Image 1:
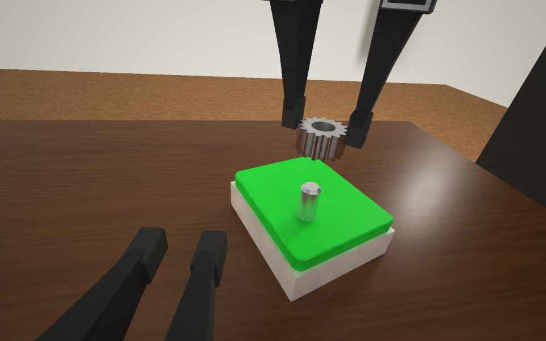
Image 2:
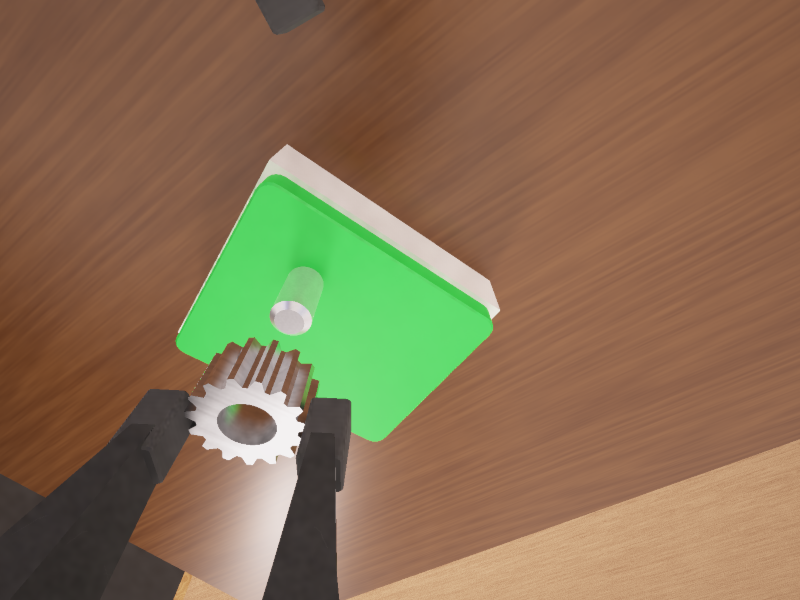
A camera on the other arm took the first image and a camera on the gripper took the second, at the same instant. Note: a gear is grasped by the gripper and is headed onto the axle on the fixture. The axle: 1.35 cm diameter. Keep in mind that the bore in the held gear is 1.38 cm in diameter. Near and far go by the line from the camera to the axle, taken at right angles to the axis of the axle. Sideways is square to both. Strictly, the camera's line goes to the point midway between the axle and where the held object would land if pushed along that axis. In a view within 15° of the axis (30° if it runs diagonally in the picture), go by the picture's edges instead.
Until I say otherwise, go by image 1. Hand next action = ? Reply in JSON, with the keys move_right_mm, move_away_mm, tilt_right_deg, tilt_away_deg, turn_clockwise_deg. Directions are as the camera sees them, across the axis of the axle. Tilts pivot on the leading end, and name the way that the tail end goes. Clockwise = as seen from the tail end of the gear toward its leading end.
{"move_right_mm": 0.0, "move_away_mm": 0.0, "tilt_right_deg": 0, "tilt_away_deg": 0, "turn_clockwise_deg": 0}
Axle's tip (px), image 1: (311, 186)
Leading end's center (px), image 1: (318, 149)
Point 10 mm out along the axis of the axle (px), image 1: (314, 173)
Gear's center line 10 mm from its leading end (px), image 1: (321, 134)
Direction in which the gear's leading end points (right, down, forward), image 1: [-0.08, 0.83, 0.55]
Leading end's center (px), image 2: (265, 380)
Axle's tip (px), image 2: (289, 322)
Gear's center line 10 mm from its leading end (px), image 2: (253, 409)
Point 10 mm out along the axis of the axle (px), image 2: (281, 341)
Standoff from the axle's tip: 27.0 mm
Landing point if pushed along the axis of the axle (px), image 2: (289, 322)
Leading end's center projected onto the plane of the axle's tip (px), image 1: (311, 186)

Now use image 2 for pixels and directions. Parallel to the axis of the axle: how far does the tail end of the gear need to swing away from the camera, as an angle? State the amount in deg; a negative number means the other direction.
0.0

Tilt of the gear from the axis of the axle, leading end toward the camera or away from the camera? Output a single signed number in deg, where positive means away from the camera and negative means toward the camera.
0.0
